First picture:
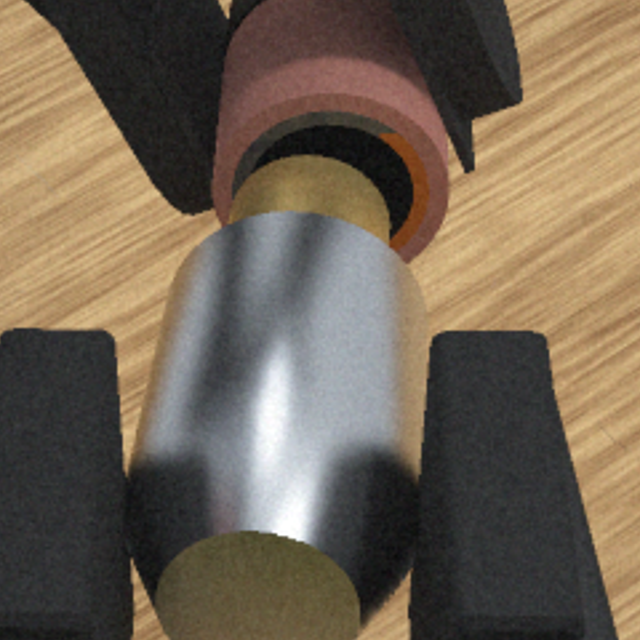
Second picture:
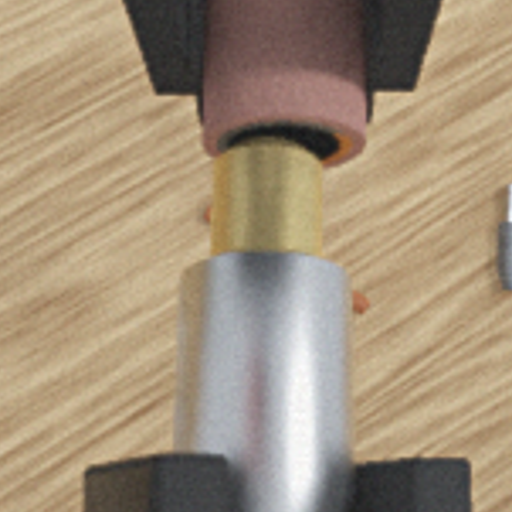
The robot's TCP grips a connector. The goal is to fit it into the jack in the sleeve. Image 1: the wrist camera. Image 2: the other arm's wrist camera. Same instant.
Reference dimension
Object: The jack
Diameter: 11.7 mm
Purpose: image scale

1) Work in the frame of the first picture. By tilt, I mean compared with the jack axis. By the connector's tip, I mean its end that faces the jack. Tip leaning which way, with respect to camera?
Away from the camera.
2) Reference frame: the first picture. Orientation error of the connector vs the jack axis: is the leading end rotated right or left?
right
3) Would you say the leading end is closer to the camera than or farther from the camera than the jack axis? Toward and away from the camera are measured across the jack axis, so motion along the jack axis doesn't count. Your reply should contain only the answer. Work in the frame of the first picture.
farther
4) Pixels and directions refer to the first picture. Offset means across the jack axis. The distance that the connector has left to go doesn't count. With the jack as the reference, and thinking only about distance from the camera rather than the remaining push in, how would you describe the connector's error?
Further from the camera than the target
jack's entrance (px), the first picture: [330, 193]
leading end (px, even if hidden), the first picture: [311, 213]
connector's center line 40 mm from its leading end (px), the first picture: [260, 591]
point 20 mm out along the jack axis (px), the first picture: [325, 380]
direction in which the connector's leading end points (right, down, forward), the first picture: [0.10, -0.60, 0.79]
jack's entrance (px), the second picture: [284, 145]
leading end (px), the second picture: [267, 154]
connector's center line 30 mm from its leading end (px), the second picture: [263, 443]
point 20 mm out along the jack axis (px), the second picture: [284, 338]
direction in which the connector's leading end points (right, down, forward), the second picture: [0.01, -0.94, 0.33]
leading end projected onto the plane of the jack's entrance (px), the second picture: [267, 147]
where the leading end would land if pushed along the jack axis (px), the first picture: [311, 206]
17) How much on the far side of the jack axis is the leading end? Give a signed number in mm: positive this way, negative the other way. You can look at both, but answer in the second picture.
0.6
